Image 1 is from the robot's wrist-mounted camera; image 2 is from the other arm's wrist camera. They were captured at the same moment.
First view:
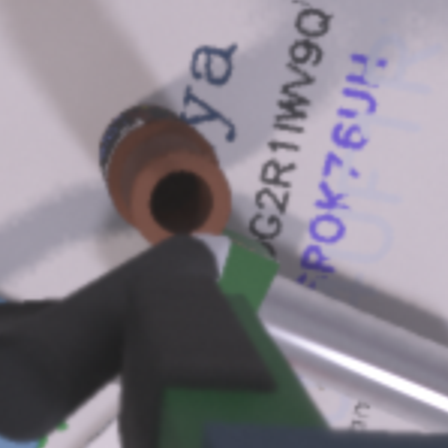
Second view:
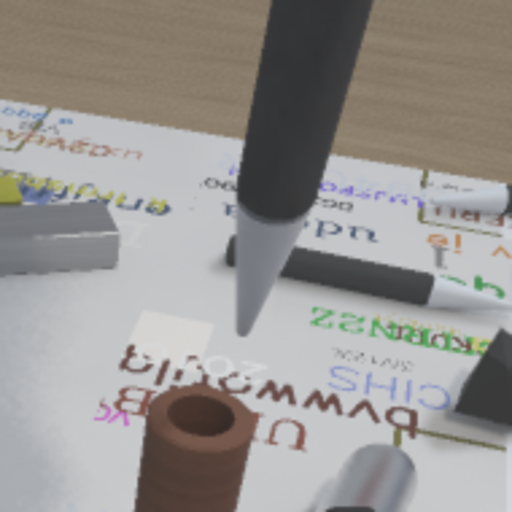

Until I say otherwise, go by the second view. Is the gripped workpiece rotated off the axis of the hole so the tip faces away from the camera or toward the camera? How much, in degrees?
away, 19°
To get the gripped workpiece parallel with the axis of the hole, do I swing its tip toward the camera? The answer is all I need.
yes
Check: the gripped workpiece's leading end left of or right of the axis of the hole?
right
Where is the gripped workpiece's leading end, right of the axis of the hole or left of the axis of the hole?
right
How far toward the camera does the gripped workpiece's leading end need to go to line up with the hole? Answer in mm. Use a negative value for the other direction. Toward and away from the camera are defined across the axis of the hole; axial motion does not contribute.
5.9
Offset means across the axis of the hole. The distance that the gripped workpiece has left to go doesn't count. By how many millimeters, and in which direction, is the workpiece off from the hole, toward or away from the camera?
5.9 mm away from the camera
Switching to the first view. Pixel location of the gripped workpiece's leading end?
(224, 242)
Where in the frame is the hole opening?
(181, 202)
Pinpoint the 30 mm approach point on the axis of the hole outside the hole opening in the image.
(202, 233)
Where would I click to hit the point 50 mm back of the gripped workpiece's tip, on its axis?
(136, 304)
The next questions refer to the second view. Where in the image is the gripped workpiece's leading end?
(242, 331)
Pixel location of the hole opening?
(201, 415)
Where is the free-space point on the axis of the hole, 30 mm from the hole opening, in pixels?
(233, 229)
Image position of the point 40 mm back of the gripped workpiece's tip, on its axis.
(297, 102)
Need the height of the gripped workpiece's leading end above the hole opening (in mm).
11.7 mm
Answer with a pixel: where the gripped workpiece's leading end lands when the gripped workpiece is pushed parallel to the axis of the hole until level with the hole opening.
(229, 397)
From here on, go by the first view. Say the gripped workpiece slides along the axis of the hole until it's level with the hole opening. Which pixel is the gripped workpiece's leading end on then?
(214, 230)
